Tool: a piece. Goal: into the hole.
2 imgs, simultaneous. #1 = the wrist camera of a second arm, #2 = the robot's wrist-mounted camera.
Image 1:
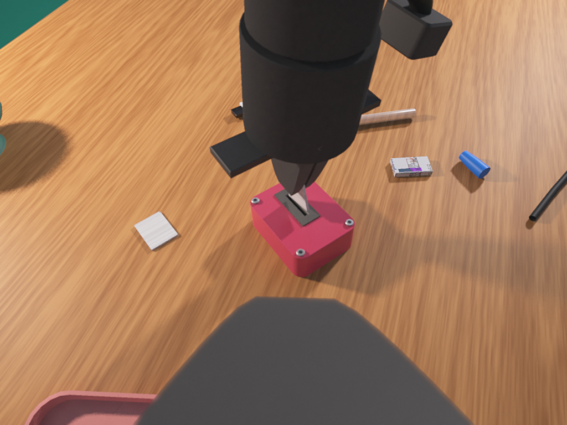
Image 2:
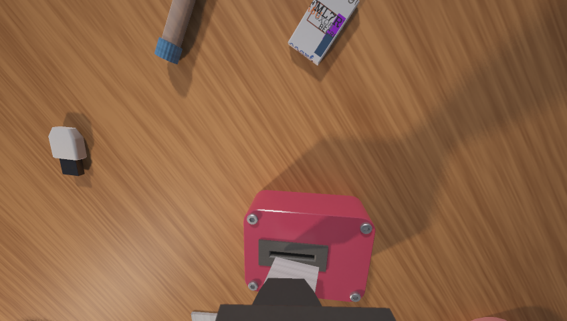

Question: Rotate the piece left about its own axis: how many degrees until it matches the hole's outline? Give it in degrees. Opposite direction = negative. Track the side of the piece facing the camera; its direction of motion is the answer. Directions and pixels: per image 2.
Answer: 0
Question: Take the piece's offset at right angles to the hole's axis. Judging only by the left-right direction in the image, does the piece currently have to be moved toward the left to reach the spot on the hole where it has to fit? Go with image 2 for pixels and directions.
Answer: Yes
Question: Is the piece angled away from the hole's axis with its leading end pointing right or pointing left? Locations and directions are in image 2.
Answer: right
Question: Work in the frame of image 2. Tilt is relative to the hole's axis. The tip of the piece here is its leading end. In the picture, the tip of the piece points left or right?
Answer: right
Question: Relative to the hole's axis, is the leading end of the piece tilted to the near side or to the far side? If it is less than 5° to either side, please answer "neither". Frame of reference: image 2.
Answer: neither
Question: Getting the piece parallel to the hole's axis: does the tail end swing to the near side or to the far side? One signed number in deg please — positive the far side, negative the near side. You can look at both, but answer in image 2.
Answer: -3
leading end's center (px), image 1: (298, 202)
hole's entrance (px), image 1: (296, 204)
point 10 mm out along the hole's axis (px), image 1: (296, 196)
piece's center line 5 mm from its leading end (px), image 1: (297, 197)
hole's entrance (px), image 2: (292, 256)
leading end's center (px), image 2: (296, 263)
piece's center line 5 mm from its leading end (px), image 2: (294, 270)
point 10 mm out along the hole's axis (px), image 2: (291, 269)
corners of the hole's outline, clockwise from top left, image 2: (270, 251), (314, 256), (314, 260), (270, 256)
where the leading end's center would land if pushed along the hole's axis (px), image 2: (297, 256)
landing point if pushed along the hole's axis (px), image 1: (298, 206)
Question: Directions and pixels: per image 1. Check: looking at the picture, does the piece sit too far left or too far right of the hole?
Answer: Too far right
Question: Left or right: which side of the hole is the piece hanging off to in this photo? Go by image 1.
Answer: right
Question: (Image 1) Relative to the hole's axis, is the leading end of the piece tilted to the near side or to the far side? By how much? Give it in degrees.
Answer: 7° to the near side
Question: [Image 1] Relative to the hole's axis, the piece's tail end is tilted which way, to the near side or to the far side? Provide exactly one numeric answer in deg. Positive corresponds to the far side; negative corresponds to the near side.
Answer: 7
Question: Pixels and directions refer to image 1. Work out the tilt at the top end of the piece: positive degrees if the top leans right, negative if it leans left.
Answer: -8°
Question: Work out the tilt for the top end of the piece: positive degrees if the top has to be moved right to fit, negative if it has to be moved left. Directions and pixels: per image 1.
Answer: +8°
